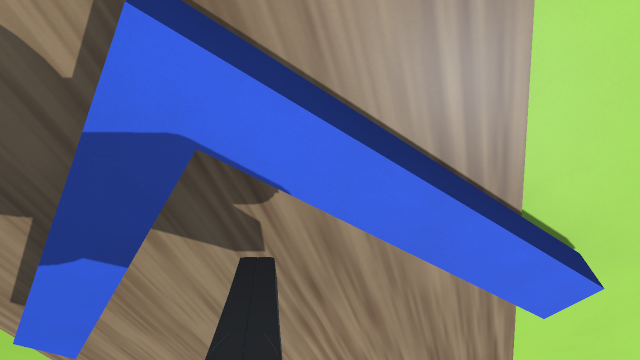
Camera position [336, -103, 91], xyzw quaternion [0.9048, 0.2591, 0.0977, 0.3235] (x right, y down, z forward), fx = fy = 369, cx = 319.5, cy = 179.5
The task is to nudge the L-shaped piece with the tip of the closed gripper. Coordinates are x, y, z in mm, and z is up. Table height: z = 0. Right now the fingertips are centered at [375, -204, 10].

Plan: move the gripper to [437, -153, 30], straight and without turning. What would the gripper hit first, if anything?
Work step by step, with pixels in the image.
Path of the gripper's tip: [259, 267] to [519, 300]
Height above the table: 10 mm to 30 mm
Nothing is in the way.
Answer: Nothing
